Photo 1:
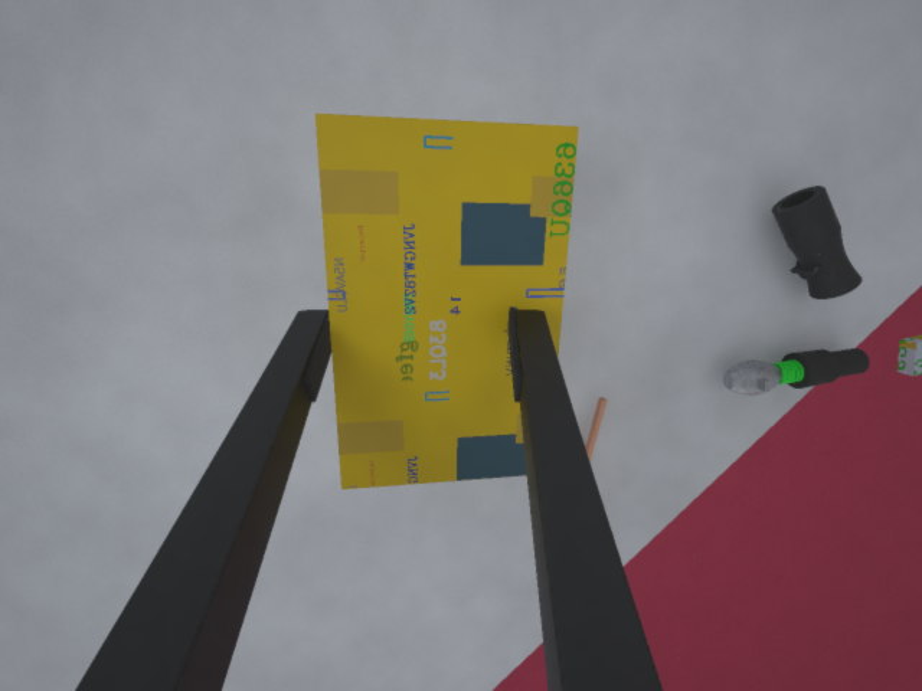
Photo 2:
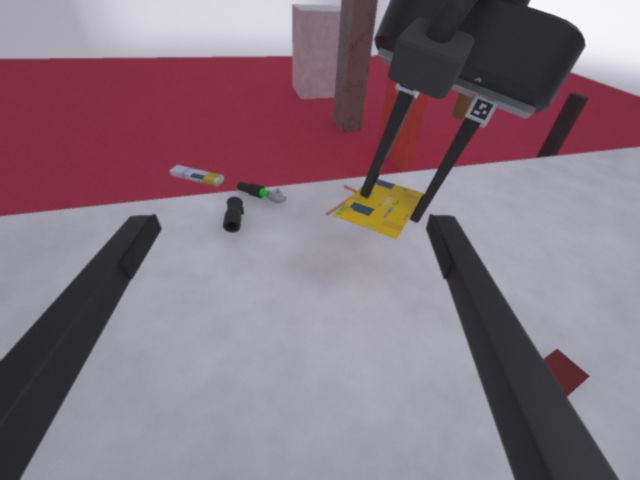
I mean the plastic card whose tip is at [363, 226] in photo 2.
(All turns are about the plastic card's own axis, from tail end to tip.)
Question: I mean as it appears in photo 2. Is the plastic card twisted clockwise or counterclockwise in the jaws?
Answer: Counterclockwise

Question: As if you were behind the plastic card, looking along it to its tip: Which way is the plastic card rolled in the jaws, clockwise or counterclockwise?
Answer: Clockwise

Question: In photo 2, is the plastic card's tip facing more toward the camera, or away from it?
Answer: Toward
